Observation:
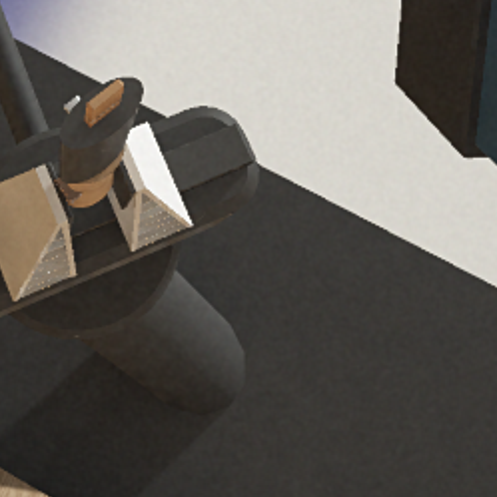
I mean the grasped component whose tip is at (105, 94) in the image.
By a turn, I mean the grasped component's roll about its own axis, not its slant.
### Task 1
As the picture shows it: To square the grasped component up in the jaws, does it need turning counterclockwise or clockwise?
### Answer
Clockwise
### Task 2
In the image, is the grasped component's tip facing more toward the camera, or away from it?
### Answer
Toward
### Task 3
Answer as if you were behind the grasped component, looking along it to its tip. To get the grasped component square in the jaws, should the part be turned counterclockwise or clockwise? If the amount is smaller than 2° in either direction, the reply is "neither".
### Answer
Counterclockwise
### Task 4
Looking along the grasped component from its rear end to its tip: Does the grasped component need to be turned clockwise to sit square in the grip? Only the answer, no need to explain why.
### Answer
No
